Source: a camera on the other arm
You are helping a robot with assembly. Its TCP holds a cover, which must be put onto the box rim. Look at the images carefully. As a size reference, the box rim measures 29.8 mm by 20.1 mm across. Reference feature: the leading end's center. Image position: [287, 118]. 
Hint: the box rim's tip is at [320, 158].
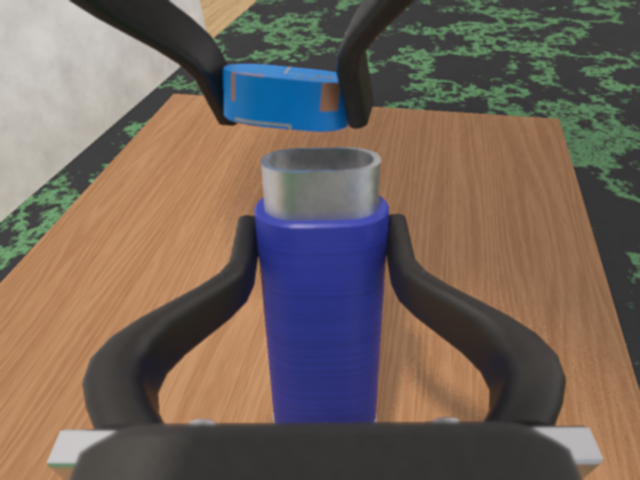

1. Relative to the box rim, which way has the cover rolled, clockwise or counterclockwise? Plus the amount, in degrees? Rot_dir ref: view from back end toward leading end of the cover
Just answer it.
clockwise, 3°
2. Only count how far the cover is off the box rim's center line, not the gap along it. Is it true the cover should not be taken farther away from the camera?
Yes
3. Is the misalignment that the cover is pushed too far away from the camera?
Yes
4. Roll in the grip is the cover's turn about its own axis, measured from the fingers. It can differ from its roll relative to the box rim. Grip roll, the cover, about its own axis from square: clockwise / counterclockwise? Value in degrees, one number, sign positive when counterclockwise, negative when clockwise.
18
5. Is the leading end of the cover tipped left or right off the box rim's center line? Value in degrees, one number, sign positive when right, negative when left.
-6
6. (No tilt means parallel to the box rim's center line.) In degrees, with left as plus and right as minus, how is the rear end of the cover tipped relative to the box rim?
-6°
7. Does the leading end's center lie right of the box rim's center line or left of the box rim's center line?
left
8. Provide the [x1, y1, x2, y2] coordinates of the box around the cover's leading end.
[224, 107, 348, 131]
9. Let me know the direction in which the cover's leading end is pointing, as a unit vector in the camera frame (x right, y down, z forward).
[-0.09, 0.88, 0.46]
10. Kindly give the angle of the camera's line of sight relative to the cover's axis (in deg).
77°
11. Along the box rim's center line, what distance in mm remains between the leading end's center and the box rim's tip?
6.0 mm
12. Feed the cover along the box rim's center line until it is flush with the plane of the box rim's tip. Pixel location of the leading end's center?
[288, 140]
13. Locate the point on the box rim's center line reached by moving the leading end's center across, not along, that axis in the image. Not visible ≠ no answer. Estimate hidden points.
[320, 134]
